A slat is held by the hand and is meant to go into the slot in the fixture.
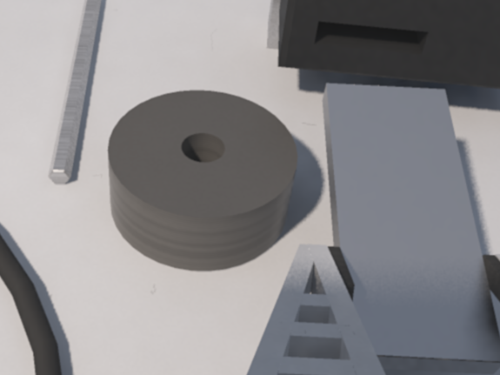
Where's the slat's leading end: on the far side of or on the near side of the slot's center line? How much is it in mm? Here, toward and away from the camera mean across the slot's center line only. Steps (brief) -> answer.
Leading end at [382, 94], slot at [370, 38]
Gap along the axis ≈ 24.0 mm
Pushed straight in, it lands at [373, 34]
Its miss has a component of 2.7 px to the near side
Scale that way ≈ 3.46 px/mm
Offset = 2.7 / 3.46 = 0.8 mm
Answer: near side, 0.8 mm
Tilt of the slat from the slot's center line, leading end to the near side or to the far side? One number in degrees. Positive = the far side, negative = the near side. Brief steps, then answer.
If it were straight, the slat would be seen about 38° from end-on
It's seen about 49° from end-on
Its tail end leans 49 - 38 = 11° to the far side, so its leading end points to the near side
Answer: -11
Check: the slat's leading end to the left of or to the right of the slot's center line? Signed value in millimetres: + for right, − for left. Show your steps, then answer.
Leading end at [382, 94], slot at [370, 38]
Gap along the axis ≈ 24.0 mm
Pushed straight in, it lands at [373, 34]
Its miss has a component of 3.3 px right
Scale that way ≈ 4.24 px/mm
Offset = 3.3 / 4.24 = 0.8 mm
Answer: 0.8
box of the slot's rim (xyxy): [314, 21, 428, 54]
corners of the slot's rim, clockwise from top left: [318, 21], [428, 32], [421, 54], [314, 44]
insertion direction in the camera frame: [0.09, -0.66, 0.74]
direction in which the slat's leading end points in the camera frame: [0.04, -0.79, 0.61]
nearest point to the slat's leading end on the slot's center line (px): [379, 97]
